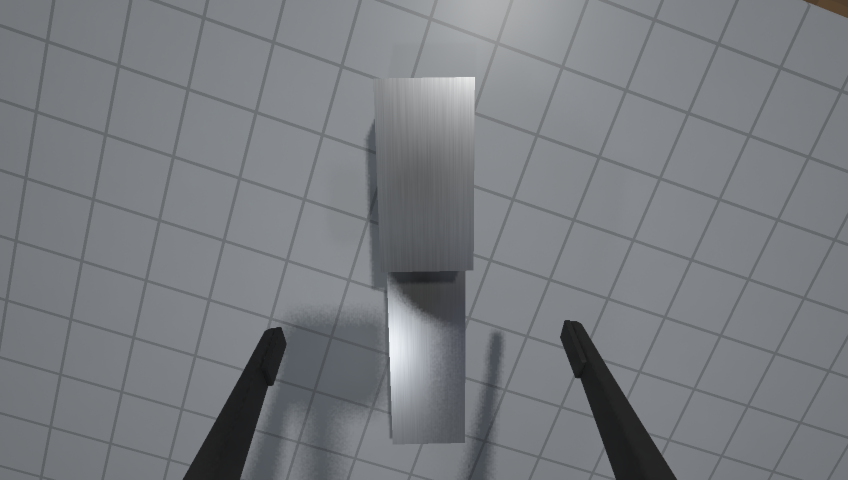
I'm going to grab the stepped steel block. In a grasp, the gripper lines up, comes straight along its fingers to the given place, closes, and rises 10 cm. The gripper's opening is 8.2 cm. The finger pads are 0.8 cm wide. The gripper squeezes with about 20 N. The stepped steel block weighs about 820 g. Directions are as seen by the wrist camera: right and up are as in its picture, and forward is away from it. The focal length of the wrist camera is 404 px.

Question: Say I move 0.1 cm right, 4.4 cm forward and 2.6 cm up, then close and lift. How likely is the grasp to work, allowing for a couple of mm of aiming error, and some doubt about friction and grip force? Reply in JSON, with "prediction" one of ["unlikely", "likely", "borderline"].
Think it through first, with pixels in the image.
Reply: Open fingertips: (323, 244) and (525, 239)
Their height above the table: 0.8 cm
Way in: clear.
The fingers overlap it by 1.9 cm from their tips.
Width at the pads: 3.1 cm
Once gripped, the pads press on it head-on.
Weight: about 820 g
Center of mass: (425, 236)
The pads can hold that.
Answer: {"prediction": "likely"}

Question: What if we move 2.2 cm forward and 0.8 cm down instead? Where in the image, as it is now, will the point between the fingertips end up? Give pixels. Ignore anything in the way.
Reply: (423, 340)

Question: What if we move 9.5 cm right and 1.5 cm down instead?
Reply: (744, 383)
